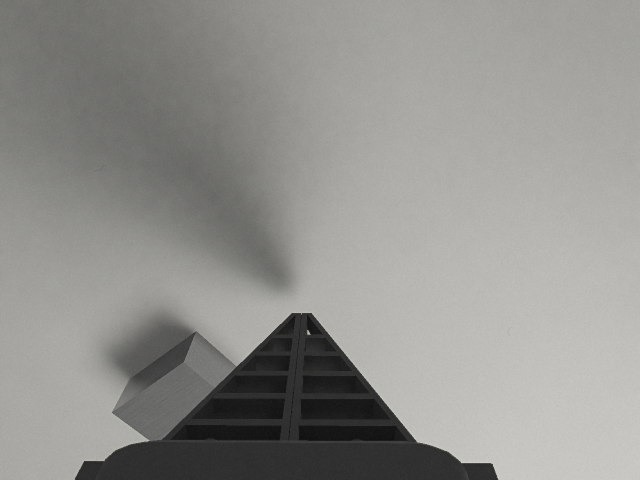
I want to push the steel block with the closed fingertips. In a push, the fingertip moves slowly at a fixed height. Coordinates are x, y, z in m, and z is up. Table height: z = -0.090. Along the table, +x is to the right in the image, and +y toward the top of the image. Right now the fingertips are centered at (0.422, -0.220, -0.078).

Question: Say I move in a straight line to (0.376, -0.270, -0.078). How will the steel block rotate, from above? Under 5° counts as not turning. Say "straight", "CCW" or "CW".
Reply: CW

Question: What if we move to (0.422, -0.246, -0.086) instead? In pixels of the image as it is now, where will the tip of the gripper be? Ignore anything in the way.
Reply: (303, 357)

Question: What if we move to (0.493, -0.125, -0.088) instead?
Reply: (513, 70)

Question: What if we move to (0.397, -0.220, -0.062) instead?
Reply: (235, 344)
